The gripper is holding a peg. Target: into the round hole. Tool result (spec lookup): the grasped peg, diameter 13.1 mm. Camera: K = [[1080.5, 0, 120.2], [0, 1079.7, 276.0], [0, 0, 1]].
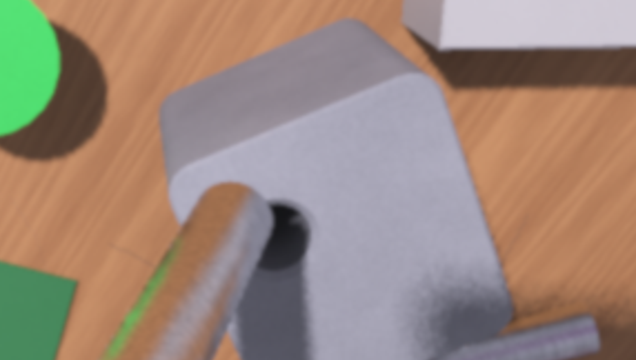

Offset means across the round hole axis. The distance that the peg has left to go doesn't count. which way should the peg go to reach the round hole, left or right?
right

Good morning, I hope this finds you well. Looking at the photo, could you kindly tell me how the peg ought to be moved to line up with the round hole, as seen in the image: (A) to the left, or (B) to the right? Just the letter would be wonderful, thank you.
B

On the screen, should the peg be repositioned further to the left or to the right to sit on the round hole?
It should be repositioned further to the right.

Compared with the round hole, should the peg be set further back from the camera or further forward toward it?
Further back

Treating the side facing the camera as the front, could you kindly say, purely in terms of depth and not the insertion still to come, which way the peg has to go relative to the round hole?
Toward the back

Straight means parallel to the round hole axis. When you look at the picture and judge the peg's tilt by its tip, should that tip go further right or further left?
The tip should go further left.

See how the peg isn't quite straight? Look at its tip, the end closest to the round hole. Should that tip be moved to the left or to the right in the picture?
Left

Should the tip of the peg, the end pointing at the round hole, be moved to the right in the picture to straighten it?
No
